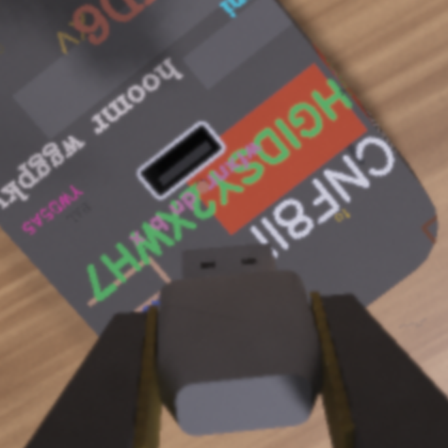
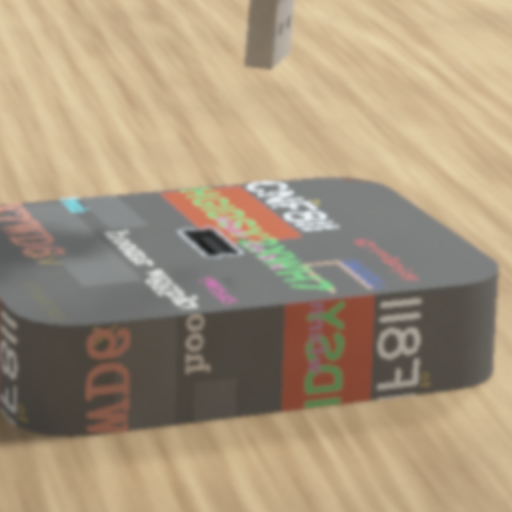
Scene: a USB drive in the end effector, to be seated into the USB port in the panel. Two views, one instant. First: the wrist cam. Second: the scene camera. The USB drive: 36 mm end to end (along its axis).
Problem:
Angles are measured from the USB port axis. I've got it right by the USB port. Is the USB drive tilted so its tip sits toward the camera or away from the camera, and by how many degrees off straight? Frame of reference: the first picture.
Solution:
Tip toward the camera, 2.5°
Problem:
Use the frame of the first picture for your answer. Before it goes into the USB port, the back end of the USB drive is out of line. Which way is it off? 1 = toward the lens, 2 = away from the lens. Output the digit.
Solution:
2
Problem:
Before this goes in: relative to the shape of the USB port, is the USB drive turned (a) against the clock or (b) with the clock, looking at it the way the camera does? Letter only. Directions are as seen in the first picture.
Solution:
b
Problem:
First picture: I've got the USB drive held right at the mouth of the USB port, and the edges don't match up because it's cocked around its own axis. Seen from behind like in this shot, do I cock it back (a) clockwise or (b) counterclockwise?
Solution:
b
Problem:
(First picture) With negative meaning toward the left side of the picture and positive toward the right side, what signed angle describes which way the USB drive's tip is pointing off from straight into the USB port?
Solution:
-1.9°
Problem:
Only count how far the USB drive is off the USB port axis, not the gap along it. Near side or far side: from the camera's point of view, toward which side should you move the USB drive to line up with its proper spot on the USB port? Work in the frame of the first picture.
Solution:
Near side
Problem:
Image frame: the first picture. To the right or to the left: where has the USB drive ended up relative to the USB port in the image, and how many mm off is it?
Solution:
To the right, 6.9 mm
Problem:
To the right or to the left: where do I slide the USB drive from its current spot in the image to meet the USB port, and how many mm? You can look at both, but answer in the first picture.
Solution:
To the left, 6.9 mm
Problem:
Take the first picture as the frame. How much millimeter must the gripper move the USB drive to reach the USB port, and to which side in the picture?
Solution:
6.9 mm to the left
